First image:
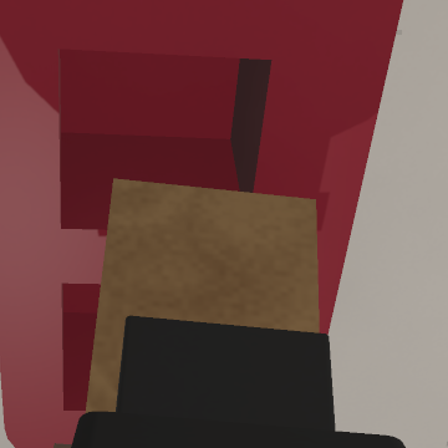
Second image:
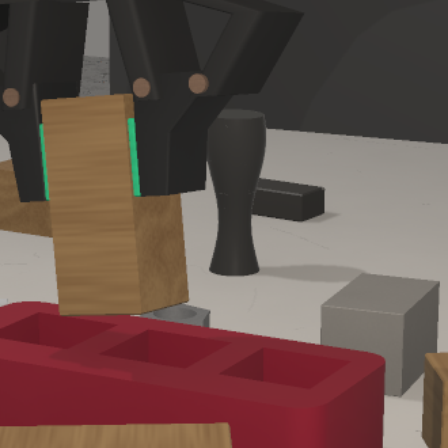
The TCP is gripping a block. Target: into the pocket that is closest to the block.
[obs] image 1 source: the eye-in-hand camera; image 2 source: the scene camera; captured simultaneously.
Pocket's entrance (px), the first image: [160, 148]
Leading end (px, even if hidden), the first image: [206, 257]
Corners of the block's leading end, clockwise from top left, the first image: [117, 179], [311, 199], [282, 325], [113, 309]
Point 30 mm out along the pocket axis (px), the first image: [176, 307]
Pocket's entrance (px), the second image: [166, 348]
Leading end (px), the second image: [125, 309]
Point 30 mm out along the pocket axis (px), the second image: [165, 233]
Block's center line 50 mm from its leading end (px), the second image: [108, 109]
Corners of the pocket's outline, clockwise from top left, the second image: [97, 354], [148, 329], [232, 342], [185, 368]
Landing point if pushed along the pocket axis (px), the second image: [125, 349]
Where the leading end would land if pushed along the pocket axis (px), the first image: [199, 207]
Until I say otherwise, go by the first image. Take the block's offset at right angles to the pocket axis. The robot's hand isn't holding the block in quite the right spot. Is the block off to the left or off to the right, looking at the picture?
It's off to the right.
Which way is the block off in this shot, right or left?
It's off to the right.
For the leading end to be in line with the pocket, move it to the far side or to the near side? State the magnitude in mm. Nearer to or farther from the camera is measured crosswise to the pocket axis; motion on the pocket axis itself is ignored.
Near side, 9.2 mm
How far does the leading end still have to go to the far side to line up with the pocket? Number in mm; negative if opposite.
-9.2
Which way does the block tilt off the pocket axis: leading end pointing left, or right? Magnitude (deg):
Right, 8°
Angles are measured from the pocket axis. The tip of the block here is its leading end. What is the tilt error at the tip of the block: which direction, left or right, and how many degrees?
Right, 8°
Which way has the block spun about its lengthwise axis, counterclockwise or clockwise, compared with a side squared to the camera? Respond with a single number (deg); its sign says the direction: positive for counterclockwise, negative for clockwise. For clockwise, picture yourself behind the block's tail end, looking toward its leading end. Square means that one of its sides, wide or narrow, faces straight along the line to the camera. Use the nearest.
-3
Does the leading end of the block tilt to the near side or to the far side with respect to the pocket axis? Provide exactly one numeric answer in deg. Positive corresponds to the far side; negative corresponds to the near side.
-8
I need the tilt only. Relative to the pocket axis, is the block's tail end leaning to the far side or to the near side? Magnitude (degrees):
Far side, 8°
